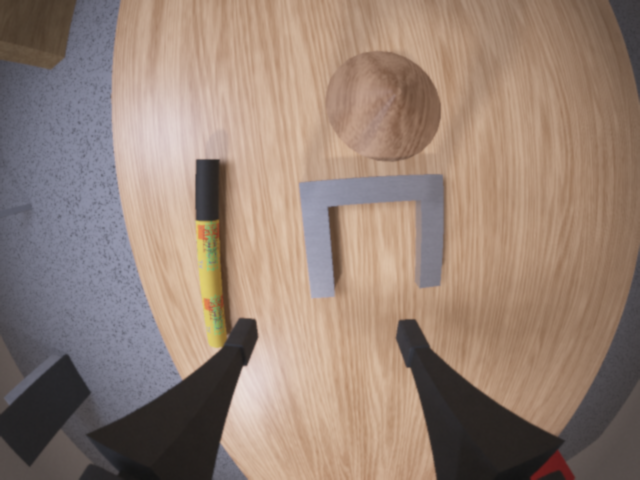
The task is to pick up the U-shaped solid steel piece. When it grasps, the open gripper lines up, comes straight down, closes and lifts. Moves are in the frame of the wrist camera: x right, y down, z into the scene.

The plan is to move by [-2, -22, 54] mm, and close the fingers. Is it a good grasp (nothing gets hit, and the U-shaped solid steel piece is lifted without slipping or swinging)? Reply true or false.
true

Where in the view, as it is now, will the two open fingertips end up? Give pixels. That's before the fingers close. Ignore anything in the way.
[272, 272] and [373, 273]

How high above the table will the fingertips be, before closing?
4 mm

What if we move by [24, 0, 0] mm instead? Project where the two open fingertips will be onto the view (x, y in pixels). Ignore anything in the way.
[305, 330] and [439, 325]

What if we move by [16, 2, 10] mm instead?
[291, 326] and [418, 324]

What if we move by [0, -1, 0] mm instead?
[257, 326] and [396, 327]

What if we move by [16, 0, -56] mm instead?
[267, 390] and [485, 377]
